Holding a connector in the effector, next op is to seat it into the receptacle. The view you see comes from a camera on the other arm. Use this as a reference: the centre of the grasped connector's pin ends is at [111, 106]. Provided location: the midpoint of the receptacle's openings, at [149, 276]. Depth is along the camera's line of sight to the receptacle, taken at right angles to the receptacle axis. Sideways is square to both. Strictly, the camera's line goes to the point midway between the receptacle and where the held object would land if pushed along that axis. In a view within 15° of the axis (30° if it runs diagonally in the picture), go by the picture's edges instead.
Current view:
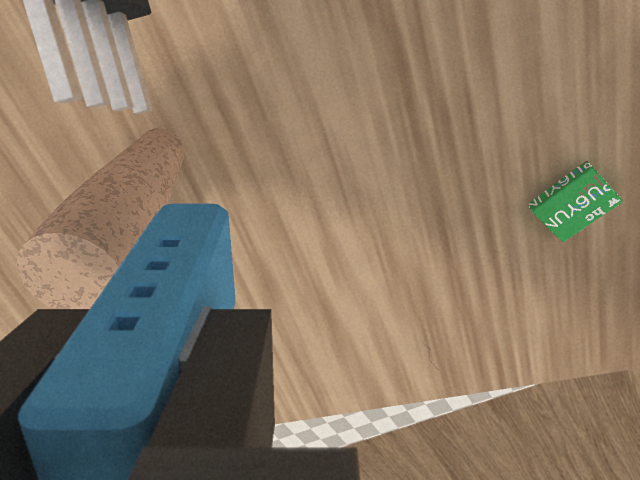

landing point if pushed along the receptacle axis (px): [137, 256]
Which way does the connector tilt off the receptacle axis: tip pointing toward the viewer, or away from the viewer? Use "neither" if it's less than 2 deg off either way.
toward
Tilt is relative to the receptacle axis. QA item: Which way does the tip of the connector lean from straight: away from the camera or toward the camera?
The tip leans 20° toward the camera.
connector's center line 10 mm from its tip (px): [91, 36]
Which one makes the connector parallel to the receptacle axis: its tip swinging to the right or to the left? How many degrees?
left, 7 deg
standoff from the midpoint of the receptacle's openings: 25 mm
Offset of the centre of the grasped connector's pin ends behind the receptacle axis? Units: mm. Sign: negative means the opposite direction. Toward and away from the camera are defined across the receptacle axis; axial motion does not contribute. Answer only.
7
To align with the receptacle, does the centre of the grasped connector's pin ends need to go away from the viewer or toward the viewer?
toward
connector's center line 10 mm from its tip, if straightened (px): [99, 33]
